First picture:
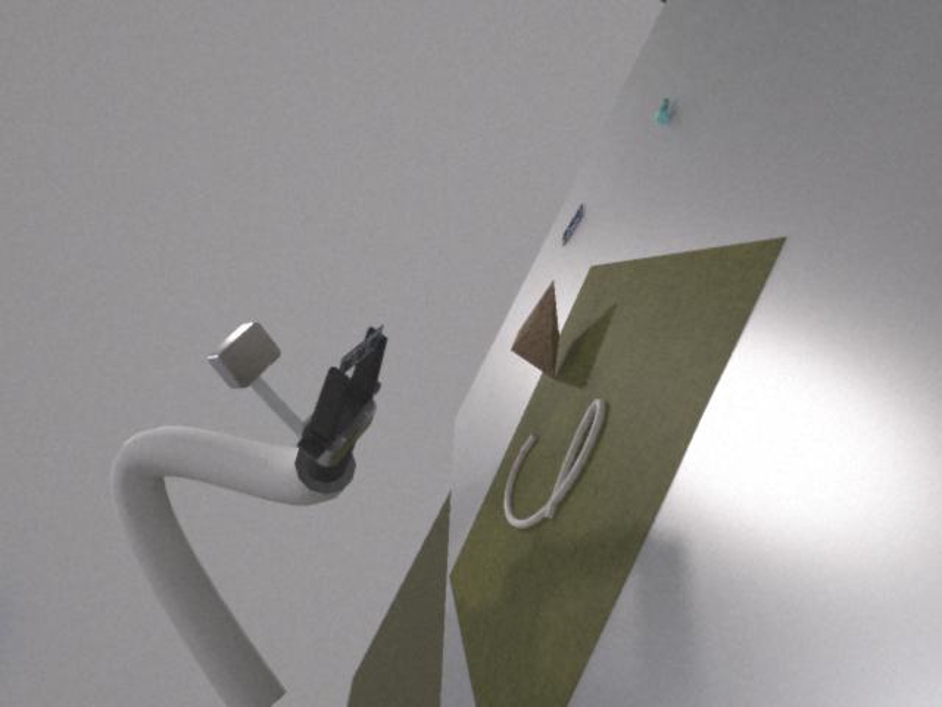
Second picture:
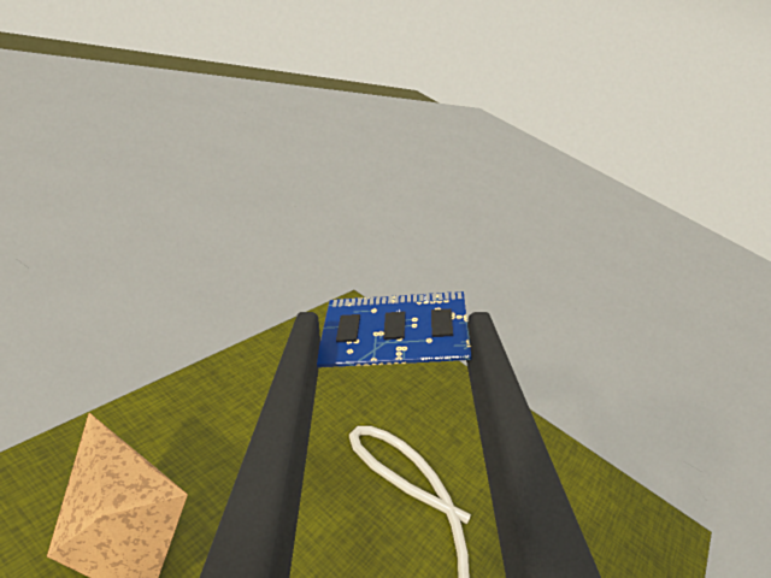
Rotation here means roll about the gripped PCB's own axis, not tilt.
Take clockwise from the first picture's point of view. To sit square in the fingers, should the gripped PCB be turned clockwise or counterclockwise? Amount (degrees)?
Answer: Counterclockwise, 7°
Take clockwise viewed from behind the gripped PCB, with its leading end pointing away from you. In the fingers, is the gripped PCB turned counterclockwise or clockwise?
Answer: Counterclockwise
